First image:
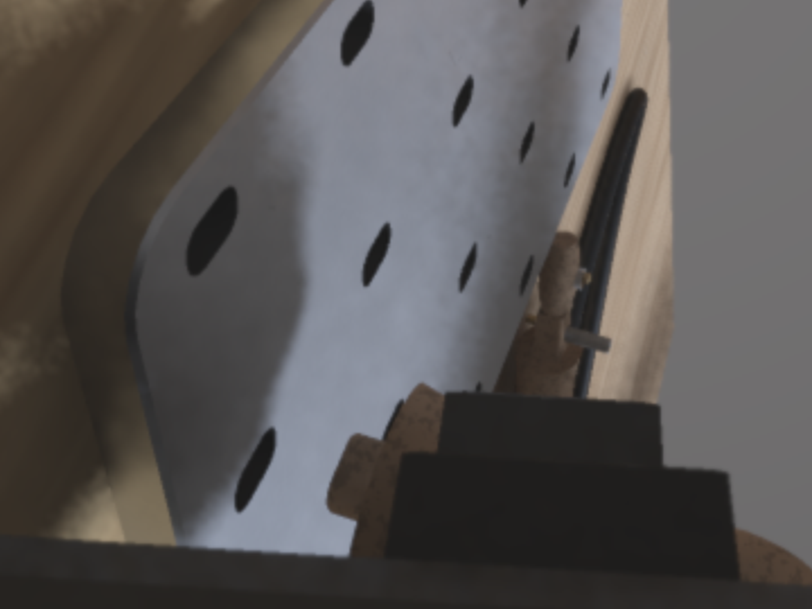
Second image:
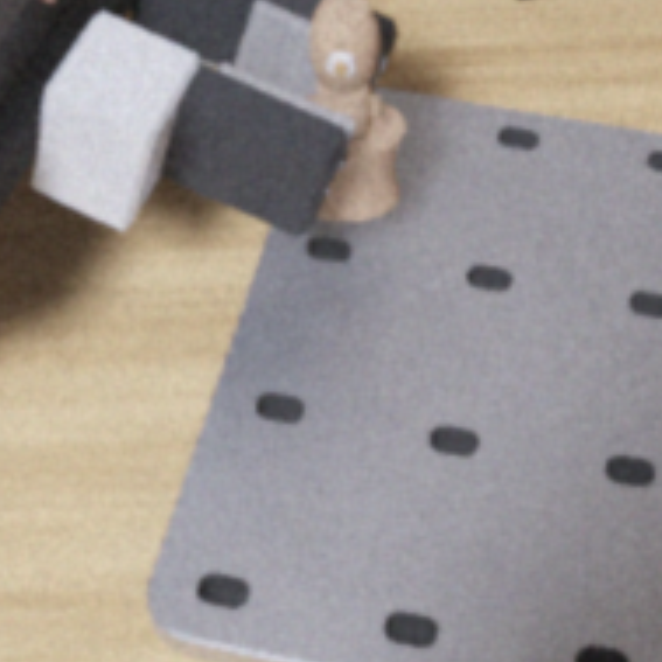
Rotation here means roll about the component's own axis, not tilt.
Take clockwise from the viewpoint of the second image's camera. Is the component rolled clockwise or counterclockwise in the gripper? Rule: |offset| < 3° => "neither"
Counterclockwise

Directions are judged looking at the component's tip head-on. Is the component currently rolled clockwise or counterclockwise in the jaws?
Clockwise

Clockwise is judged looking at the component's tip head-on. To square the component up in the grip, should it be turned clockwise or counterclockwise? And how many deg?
Counterclockwise, 14°
